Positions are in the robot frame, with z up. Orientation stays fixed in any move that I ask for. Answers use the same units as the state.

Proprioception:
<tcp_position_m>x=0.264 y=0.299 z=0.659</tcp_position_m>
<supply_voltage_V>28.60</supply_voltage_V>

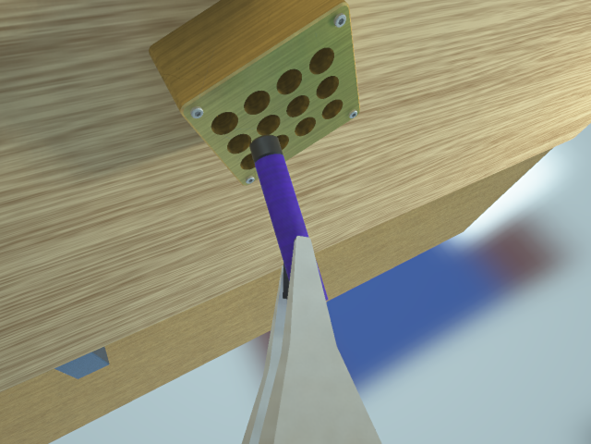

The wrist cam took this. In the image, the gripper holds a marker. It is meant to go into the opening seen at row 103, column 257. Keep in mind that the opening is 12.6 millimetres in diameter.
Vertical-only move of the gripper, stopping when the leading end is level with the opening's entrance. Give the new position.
x=0.264 y=0.299 z=0.637
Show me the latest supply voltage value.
28.60 V
